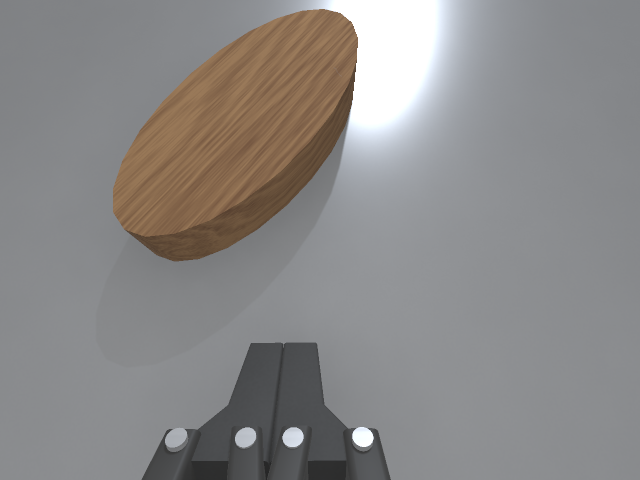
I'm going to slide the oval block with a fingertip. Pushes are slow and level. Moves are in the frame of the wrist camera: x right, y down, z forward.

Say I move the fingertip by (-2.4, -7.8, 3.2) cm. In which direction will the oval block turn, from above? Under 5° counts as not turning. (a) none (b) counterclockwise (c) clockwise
c
